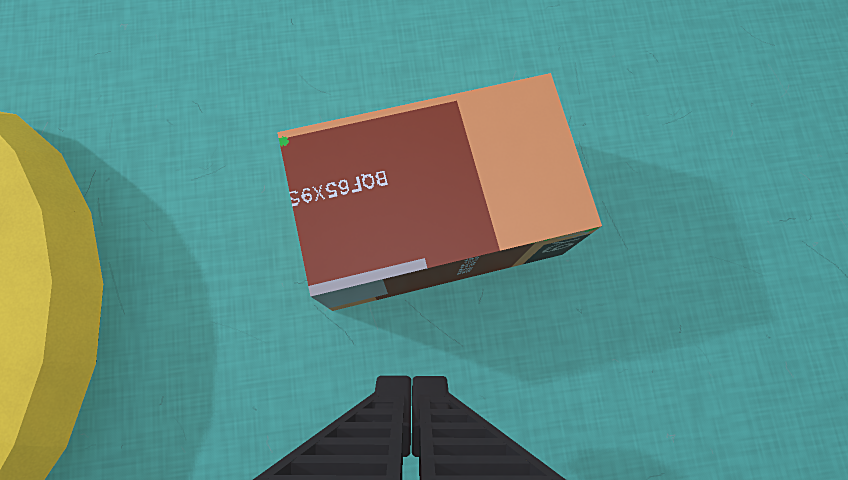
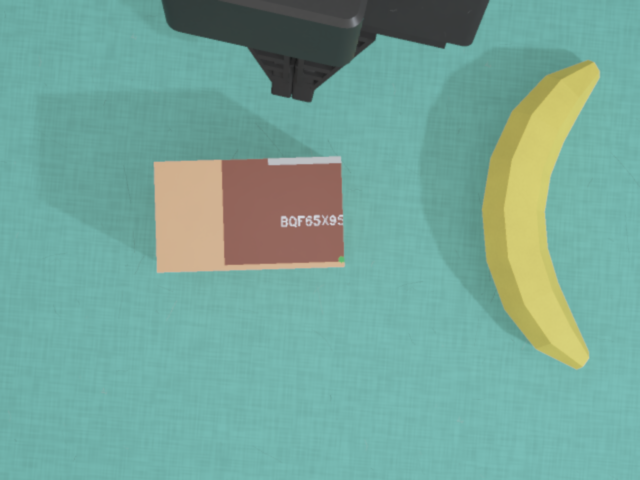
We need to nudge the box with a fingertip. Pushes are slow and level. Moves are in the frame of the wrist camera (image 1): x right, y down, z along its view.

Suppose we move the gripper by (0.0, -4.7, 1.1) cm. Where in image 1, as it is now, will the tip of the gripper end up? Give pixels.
(412, 212)

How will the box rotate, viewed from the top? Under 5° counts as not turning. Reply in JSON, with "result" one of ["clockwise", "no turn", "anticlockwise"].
{"result": "clockwise"}

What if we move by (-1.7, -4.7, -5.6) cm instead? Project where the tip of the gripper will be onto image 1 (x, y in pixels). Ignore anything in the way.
(296, 196)

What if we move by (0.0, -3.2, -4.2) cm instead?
(407, 283)
